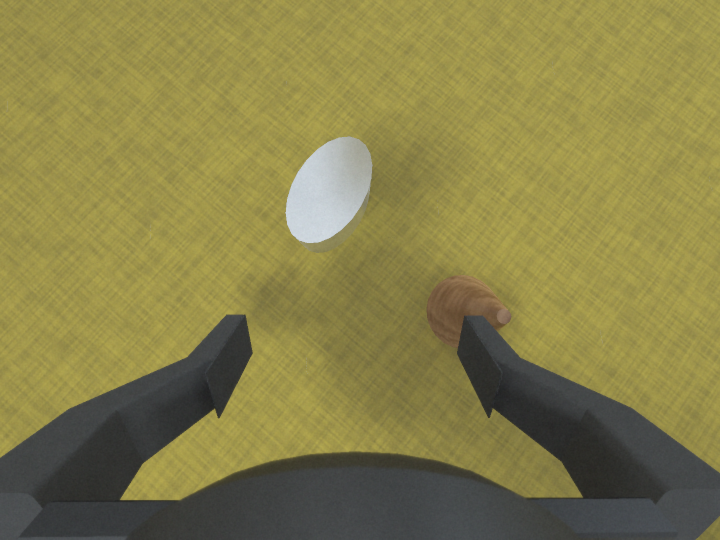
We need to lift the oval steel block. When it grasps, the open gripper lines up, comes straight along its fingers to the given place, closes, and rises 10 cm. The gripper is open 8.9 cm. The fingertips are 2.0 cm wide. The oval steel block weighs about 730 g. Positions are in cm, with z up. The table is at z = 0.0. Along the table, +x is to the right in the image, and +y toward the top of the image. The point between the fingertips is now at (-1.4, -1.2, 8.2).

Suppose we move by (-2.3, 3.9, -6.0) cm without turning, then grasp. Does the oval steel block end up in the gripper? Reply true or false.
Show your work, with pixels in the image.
Open fingertips: (252, 260) and (388, 261)
Their height above the table: 2.2 cm
Way in: clear.
Between the pads: nothing. They close 0.1 cm to the side of it.
Answer: false
